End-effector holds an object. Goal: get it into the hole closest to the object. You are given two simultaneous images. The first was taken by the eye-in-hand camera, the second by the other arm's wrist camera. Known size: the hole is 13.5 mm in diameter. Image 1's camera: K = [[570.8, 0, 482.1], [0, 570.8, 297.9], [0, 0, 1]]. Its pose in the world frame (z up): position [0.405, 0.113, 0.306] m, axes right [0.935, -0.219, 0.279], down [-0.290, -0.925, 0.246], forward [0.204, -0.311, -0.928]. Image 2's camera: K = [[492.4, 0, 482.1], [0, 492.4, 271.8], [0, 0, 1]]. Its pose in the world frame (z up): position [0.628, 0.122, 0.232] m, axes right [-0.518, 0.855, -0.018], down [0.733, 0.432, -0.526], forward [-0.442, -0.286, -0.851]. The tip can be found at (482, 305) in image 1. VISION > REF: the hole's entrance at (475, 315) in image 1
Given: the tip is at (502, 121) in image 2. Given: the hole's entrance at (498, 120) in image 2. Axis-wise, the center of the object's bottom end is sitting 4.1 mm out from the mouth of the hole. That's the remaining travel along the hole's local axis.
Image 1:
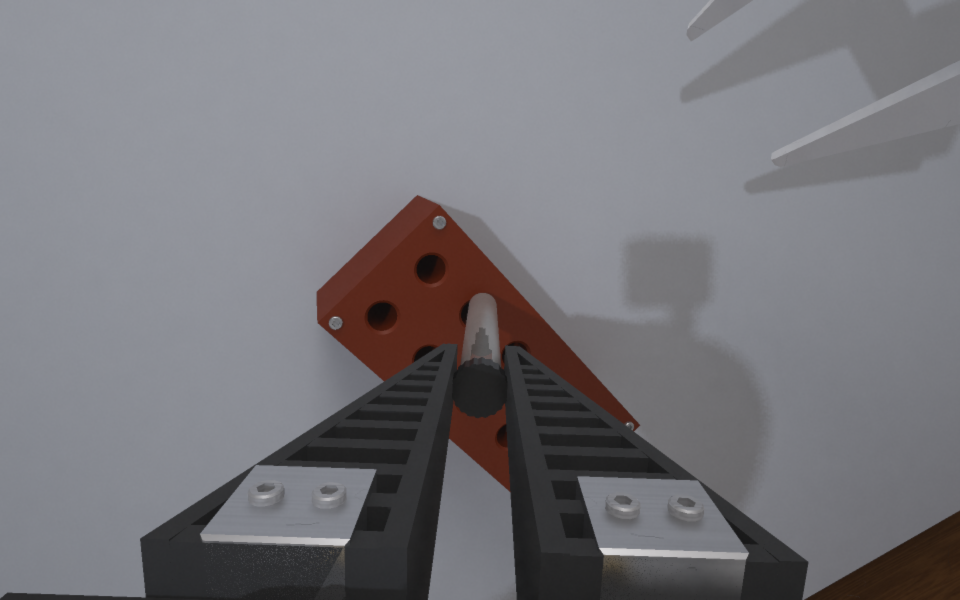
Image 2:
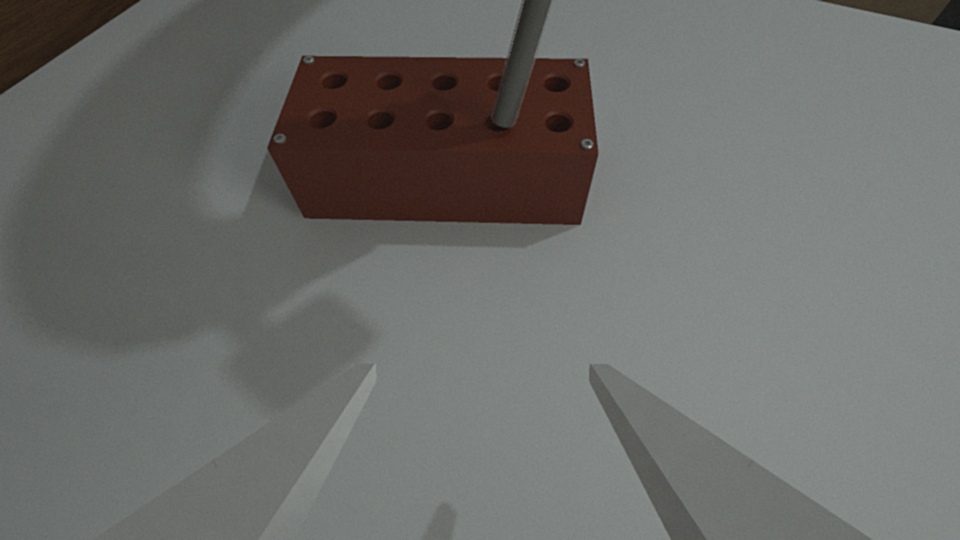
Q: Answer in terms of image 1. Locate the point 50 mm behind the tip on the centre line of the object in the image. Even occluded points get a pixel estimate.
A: (481, 334)

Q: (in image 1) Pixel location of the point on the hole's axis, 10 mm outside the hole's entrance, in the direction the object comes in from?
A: (481, 321)

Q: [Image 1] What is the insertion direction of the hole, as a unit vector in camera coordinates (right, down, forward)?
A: [-0.28, -0.25, 0.93]

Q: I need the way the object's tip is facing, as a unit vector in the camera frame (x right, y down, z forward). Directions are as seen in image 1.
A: [0.01, -0.20, 0.98]

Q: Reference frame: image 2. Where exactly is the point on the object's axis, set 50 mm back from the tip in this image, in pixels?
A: (532, 19)

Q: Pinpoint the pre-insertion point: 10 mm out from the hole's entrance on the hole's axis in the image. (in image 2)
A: (498, 104)

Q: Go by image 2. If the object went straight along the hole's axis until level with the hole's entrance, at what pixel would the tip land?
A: (502, 127)

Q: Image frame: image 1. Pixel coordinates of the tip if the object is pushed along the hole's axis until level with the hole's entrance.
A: (480, 303)

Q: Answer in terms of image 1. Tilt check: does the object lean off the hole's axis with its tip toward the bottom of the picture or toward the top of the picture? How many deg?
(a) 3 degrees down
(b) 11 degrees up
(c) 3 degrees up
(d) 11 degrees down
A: a

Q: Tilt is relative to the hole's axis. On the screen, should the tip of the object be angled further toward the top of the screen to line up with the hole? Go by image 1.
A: Yes

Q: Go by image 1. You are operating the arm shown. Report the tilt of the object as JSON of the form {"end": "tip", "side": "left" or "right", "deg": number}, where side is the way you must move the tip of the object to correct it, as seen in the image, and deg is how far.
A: {"end": "tip", "side": "left", "deg": 17}

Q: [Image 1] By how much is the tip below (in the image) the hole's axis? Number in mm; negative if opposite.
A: -5.4
